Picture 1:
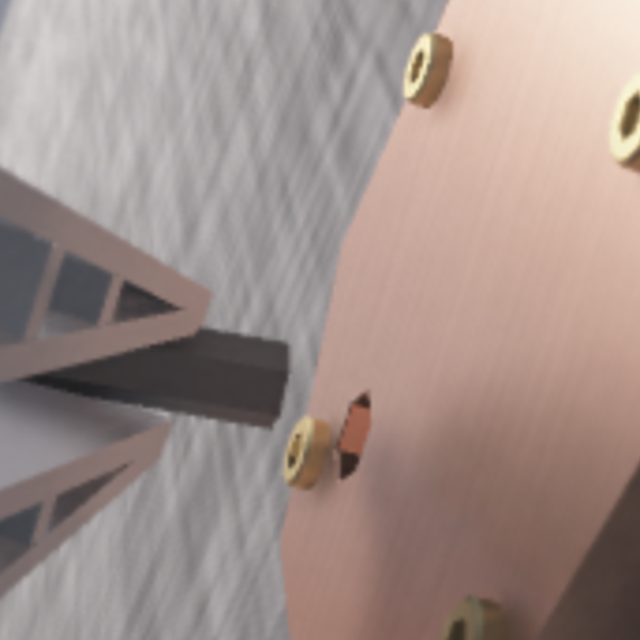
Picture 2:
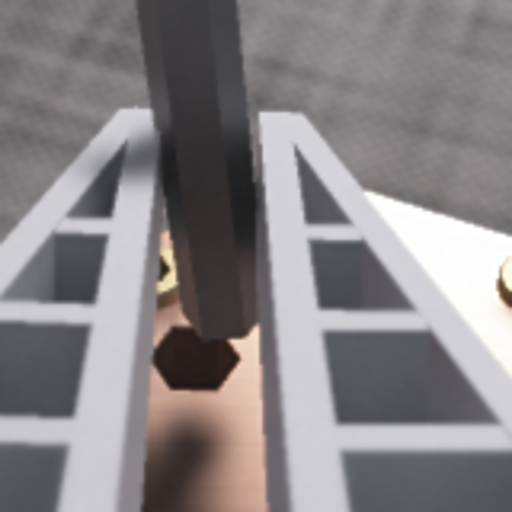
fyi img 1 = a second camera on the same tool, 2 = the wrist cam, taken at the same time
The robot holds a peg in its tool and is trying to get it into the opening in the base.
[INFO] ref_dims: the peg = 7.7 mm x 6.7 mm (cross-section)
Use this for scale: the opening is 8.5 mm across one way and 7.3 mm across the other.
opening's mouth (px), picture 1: (353, 436)
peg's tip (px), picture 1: (280, 386)
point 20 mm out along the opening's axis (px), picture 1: (136, 377)
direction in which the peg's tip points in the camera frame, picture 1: [0.98, 0.18, 0.04]
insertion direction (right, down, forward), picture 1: [0.95, 0.27, 0.15]
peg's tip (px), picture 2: (225, 312)
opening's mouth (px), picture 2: (194, 357)
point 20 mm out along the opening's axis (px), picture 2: (196, 217)
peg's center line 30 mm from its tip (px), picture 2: (191, 45)
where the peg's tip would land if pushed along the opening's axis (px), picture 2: (223, 364)
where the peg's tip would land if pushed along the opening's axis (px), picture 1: (364, 409)

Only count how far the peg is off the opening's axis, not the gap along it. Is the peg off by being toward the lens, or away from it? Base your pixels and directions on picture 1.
Toward the lens, 1.1 mm.

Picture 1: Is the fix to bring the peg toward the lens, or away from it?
Away from the lens, 1.1 mm.

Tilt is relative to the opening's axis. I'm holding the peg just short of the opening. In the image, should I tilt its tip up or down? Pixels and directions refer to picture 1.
Down

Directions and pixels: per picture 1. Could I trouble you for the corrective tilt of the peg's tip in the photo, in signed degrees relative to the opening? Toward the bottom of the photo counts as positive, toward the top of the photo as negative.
+5°

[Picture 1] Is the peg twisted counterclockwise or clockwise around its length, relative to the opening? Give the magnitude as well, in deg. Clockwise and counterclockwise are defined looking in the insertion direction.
0 deg

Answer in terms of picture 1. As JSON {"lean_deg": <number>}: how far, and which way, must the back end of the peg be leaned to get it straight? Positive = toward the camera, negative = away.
{"lean_deg": 7}

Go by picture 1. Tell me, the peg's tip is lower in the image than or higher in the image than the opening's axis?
higher

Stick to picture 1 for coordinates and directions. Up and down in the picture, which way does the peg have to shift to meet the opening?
Down
